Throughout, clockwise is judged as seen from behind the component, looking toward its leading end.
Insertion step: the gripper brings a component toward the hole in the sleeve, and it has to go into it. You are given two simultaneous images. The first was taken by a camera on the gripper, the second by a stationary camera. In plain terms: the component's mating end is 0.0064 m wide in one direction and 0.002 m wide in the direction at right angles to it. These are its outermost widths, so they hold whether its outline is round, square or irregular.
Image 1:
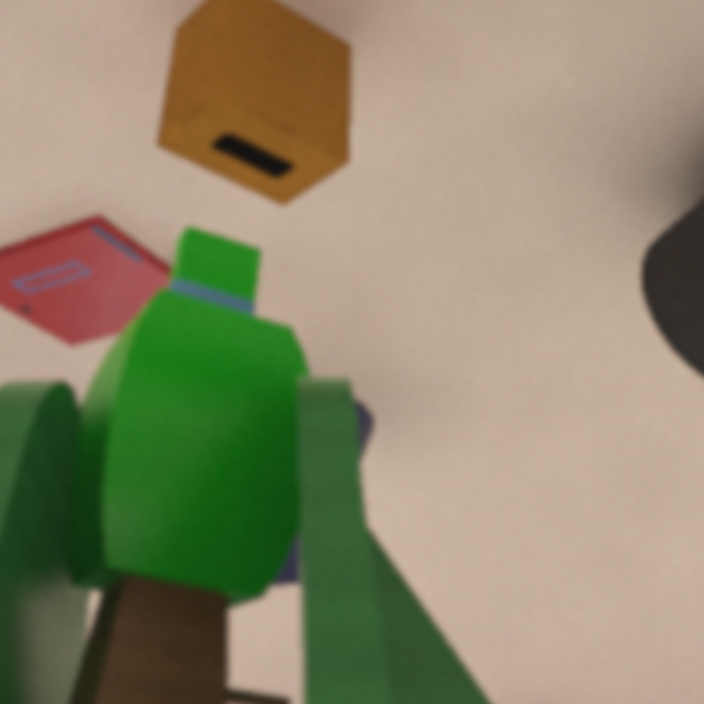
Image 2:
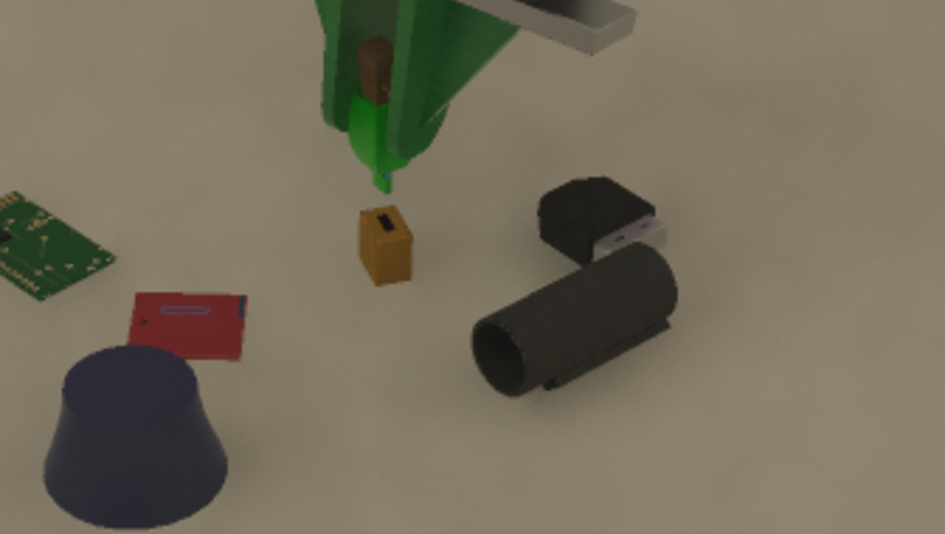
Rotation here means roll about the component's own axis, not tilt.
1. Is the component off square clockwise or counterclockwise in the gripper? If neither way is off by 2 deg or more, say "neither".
clockwise
